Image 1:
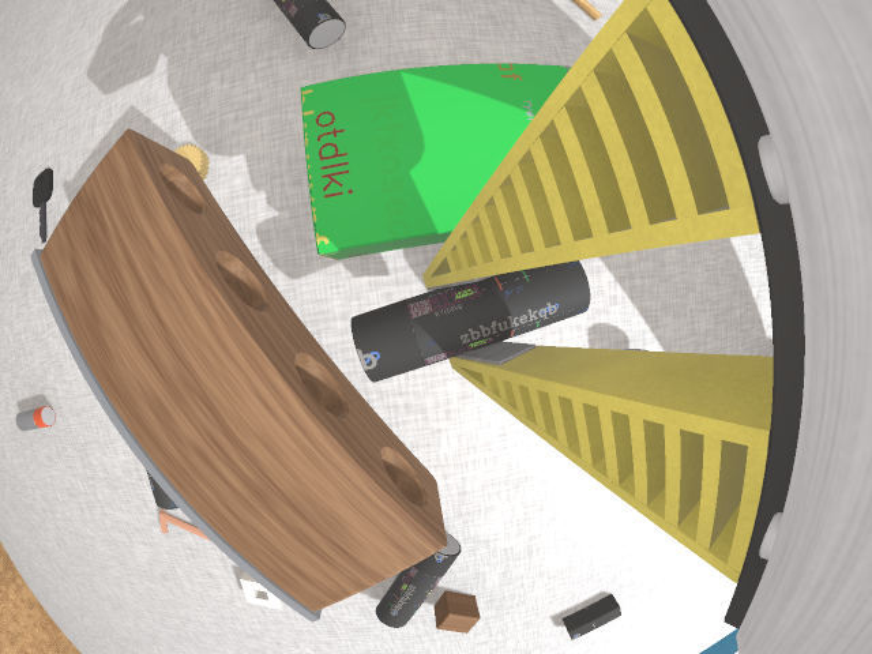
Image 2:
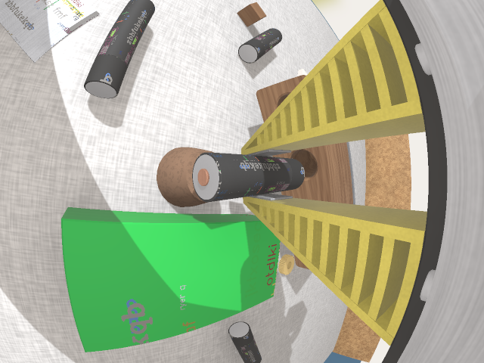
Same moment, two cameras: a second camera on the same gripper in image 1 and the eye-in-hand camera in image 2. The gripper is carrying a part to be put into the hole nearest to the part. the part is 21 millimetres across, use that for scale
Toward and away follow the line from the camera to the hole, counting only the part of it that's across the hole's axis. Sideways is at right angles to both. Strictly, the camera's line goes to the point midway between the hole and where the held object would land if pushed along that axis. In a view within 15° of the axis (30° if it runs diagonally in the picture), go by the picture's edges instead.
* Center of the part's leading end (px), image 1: (362, 349)
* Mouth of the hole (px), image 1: (322, 384)
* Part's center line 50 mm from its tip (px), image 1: (518, 299)
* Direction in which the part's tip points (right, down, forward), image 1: [-0.95, 0.31, -0.02]
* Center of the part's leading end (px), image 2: (291, 174)
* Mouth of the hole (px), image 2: (302, 165)
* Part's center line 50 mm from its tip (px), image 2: (238, 175)
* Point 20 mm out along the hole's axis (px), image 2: (289, 174)
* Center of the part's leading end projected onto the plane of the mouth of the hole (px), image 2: (302, 166)
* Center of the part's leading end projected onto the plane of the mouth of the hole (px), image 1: (321, 382)
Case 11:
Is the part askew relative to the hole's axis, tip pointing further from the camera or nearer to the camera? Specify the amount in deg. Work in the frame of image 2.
Further, 11°
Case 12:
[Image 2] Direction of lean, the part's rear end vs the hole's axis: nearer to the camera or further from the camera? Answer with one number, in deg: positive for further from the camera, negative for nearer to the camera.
-11
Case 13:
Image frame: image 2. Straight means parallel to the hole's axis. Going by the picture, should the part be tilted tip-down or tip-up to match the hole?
tip-up
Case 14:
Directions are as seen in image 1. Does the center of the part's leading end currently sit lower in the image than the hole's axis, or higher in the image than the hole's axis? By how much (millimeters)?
Higher, 0.8 mm
